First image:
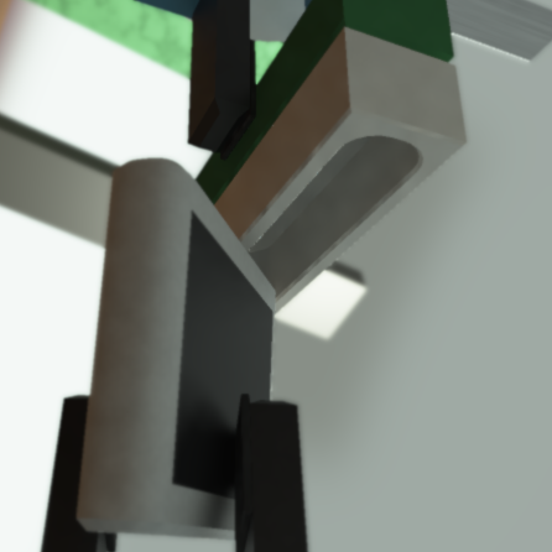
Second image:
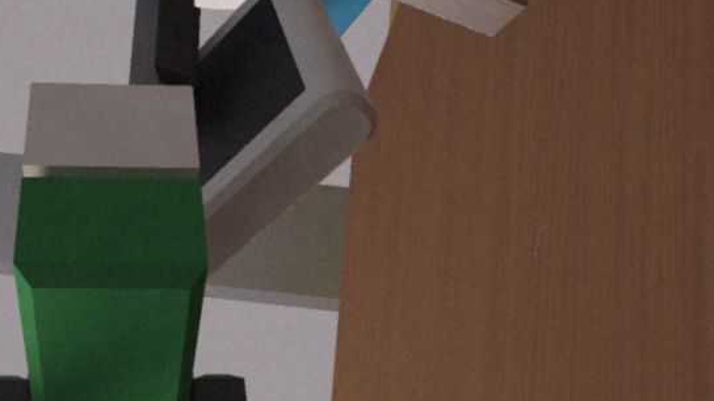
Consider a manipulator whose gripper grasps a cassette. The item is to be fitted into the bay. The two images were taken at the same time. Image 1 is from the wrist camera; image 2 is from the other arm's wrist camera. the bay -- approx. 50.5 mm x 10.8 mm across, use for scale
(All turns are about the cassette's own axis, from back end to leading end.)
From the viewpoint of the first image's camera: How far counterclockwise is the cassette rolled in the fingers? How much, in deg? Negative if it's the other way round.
20
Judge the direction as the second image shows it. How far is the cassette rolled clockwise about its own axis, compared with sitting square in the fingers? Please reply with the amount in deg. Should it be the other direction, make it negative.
20
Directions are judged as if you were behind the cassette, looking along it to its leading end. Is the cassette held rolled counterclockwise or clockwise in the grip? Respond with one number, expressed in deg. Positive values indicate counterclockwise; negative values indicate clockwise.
20
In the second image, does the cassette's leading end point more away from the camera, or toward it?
Toward
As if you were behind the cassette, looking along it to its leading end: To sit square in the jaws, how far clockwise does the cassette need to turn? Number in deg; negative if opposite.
20
